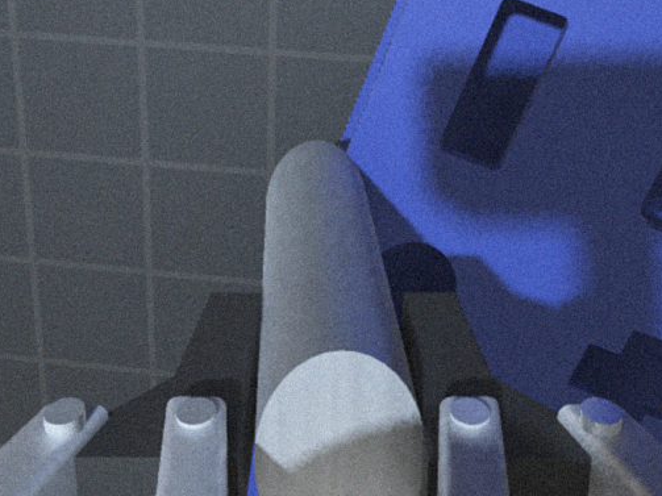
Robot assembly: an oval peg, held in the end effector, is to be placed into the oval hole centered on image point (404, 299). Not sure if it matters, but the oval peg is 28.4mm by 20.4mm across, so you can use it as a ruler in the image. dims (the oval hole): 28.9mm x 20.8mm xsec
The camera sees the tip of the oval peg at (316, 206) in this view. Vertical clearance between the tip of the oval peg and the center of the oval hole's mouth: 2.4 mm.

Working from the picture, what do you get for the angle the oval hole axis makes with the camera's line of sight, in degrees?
36
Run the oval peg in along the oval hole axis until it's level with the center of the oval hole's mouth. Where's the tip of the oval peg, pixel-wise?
(317, 200)
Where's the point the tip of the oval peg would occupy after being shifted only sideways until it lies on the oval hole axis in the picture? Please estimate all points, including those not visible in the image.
(404, 306)
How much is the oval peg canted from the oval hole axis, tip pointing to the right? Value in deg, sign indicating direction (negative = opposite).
-9
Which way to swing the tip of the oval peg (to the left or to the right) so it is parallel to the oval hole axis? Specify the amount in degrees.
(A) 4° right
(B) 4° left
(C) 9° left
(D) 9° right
D
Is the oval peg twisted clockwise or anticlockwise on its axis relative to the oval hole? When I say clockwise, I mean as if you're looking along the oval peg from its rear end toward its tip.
anticlockwise
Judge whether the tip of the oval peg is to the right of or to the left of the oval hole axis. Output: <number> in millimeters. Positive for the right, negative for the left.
-21
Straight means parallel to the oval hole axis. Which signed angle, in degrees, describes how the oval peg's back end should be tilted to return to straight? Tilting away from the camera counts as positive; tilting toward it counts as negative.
+7°
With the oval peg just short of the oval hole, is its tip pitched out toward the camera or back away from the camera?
Back away from the camera
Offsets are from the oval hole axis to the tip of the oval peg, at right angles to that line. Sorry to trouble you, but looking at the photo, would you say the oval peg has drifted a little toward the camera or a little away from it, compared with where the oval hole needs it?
toward
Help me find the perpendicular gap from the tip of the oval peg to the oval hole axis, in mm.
29
